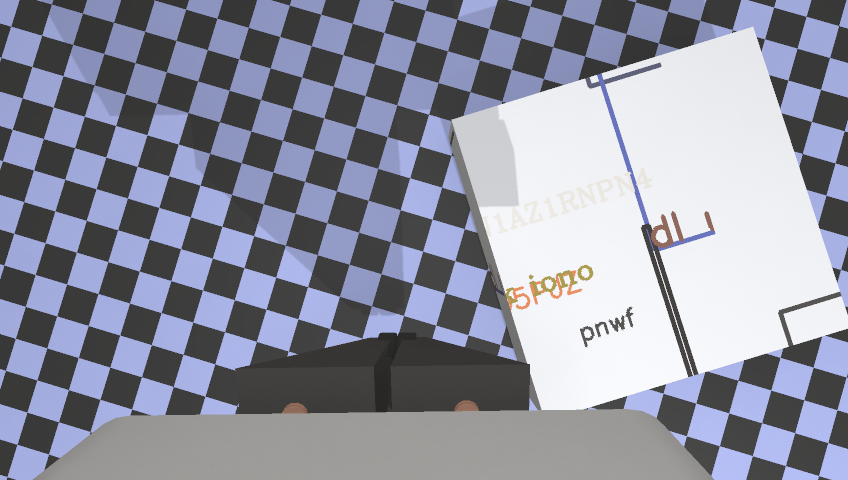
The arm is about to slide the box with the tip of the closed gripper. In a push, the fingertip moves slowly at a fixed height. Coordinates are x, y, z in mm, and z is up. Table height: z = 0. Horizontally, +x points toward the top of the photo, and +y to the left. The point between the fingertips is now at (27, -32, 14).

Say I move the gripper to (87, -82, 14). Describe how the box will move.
It slides, and turns clockwise by about 25° (seen from above).

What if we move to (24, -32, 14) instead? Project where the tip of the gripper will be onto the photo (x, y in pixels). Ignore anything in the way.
(398, 368)

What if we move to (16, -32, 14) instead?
(398, 395)
